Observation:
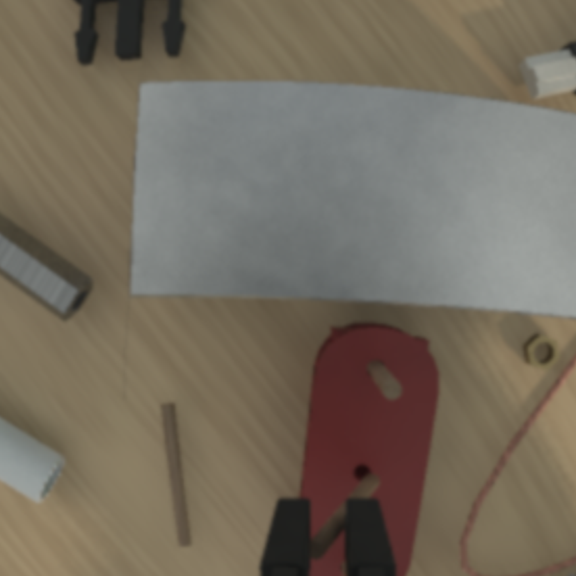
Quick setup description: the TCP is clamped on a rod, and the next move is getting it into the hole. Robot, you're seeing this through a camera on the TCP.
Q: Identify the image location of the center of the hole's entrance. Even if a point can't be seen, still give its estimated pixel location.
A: (362, 472)

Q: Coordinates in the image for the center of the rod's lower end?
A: (372, 481)

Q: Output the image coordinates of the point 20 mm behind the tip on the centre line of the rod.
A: (350, 507)

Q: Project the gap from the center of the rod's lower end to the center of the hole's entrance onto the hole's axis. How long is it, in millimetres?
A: 4.0 mm

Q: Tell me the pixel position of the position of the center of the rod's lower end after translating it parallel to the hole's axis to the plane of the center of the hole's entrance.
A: (370, 476)

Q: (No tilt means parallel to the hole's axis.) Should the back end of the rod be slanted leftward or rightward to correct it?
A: It should be slanted rightward.

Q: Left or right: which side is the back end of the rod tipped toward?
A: Left

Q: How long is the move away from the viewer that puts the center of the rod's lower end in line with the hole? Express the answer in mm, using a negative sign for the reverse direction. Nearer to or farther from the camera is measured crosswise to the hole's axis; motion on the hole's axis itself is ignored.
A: -1.7

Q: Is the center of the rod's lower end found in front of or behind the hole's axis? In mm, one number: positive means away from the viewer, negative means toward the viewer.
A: +1.7

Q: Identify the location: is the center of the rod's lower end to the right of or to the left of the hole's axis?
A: right
